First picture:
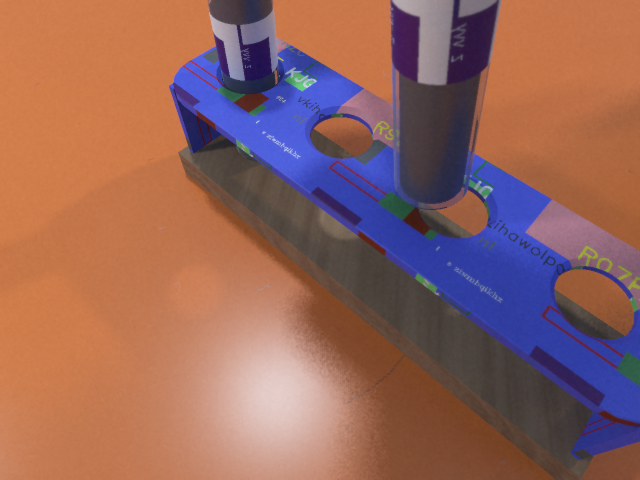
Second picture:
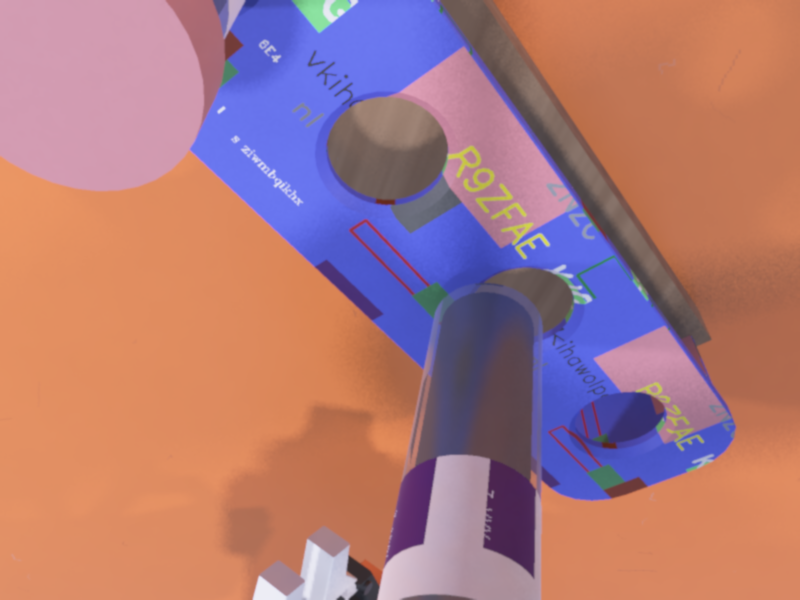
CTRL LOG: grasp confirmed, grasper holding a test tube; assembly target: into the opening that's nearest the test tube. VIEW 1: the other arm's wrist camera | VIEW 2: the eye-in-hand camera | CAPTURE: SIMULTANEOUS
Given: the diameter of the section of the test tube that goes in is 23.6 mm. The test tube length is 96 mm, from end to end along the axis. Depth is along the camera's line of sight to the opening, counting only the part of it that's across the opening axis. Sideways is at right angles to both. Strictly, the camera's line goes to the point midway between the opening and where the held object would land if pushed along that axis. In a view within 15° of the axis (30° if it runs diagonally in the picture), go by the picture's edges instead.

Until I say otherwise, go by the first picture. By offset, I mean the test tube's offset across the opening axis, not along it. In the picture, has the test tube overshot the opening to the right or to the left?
It has overshot to the left.
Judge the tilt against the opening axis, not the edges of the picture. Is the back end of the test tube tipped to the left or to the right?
left
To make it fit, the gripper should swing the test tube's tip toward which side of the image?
Left
